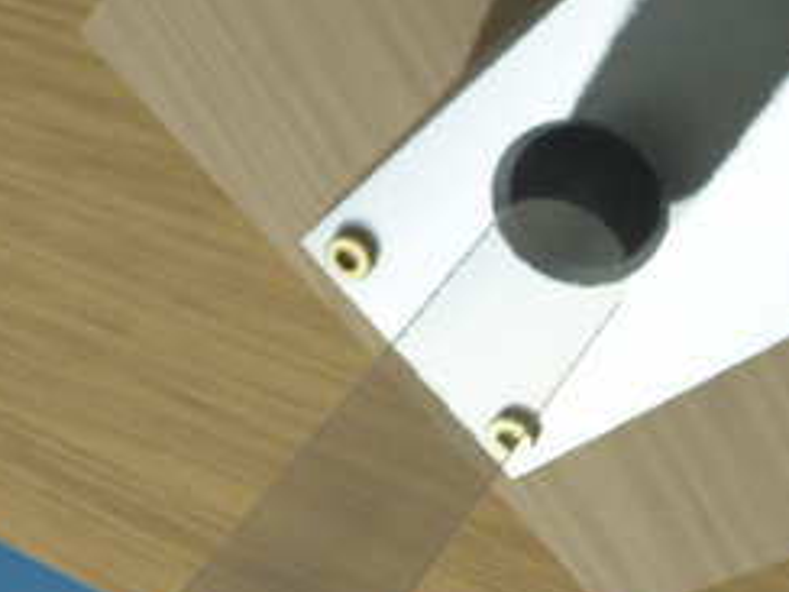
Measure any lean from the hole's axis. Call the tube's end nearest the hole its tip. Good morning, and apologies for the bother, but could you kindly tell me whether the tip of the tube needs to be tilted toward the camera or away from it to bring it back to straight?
Away
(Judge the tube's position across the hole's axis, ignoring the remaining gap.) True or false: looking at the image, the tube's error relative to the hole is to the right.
True
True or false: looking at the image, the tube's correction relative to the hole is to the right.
False
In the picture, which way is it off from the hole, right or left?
right
